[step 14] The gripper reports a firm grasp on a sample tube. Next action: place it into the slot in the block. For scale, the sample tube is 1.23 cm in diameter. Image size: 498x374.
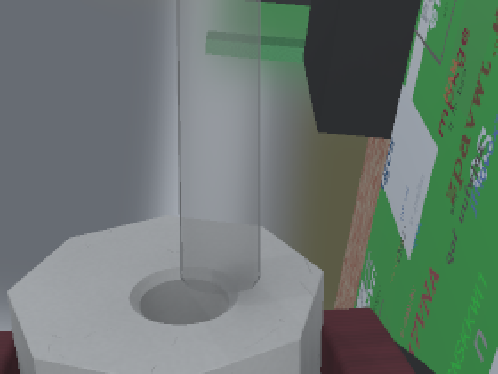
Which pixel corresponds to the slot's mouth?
[184, 293]
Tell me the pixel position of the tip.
[220, 281]
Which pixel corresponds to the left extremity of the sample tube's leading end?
[184, 281]
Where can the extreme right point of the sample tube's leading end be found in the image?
[256, 280]
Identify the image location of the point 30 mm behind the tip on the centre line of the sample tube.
[219, 84]
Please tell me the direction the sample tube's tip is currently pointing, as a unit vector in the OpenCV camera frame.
[0.01, 0.99, 0.12]
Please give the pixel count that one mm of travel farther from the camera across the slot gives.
3.5
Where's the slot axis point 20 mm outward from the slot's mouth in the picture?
[177, 169]
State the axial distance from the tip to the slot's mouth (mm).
1.2 mm
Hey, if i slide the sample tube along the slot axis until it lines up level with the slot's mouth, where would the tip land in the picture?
[220, 288]
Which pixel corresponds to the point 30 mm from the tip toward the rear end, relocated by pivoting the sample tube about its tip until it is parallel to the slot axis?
[214, 89]
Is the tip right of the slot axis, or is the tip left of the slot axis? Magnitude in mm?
Right, 5.6 mm
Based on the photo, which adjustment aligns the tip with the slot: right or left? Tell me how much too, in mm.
Left, 5.6 mm
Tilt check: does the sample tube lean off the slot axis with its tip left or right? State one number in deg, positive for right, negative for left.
-2
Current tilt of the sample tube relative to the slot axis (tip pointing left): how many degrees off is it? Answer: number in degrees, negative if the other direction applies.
+2
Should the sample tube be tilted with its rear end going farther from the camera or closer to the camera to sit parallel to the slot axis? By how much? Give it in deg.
Closer, 11°
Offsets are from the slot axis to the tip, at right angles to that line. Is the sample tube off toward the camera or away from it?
away
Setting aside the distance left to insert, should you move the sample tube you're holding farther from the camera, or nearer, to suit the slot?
Nearer
